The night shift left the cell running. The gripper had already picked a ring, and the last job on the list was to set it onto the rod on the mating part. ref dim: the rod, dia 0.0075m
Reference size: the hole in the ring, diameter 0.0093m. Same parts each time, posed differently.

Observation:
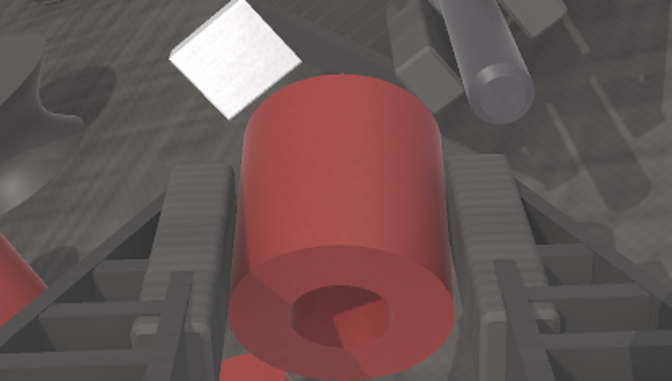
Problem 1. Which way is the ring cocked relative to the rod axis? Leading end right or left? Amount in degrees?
Right, 6°

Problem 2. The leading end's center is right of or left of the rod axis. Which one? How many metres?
Left, 0.0177 m

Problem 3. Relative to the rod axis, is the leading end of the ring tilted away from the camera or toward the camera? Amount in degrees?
Toward, 20°
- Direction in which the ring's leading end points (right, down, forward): [0.01, -0.66, 0.75]

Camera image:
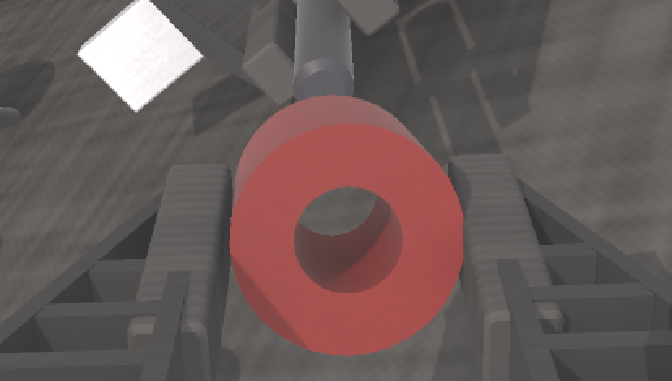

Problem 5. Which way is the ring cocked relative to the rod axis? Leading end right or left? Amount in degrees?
Left, 3°

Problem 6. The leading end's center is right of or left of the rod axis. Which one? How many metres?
Right, 0.0008 m

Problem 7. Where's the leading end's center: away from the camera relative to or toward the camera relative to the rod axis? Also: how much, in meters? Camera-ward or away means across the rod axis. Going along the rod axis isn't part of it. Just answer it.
Away, 0.0015 m

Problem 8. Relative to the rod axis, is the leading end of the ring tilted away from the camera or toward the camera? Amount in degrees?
Away, 17°
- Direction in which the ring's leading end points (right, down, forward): [-0.07, -0.08, 0.99]
